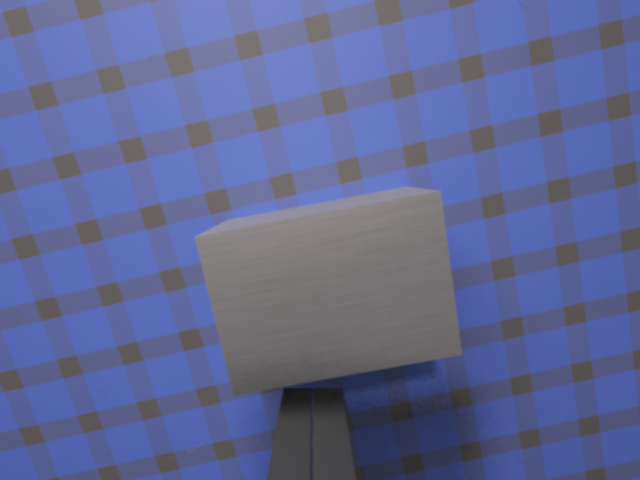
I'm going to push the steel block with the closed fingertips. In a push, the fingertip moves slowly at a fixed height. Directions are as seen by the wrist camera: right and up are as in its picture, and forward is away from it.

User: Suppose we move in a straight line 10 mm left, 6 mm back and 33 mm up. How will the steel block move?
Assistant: It slides, and turns clockwise by about 30° (seen from above).

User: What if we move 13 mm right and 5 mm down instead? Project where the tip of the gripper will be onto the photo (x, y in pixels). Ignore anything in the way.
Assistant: (353, 426)
